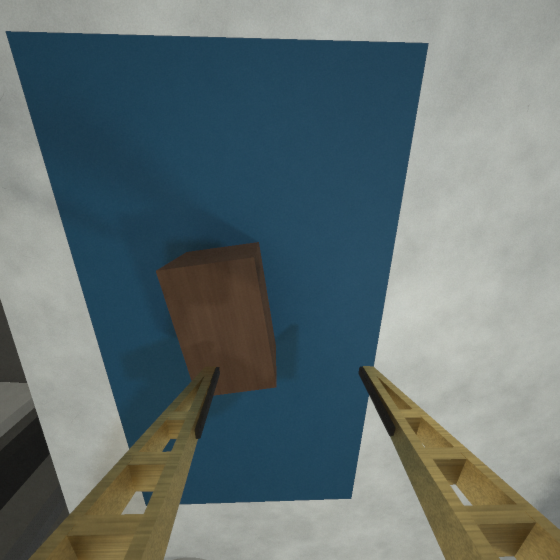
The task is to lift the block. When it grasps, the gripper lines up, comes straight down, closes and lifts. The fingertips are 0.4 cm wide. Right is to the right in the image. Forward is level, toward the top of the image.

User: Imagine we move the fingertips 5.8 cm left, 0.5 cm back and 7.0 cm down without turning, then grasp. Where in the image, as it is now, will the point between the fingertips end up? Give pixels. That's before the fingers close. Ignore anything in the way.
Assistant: [205, 312]

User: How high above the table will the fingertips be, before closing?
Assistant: 2.0 cm

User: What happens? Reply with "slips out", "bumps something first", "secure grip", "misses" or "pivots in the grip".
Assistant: bumps something first

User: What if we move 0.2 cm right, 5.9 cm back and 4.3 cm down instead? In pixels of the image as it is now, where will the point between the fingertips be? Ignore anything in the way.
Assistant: [287, 394]

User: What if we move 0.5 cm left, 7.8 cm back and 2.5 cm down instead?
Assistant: [277, 438]

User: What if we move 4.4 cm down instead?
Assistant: [285, 322]
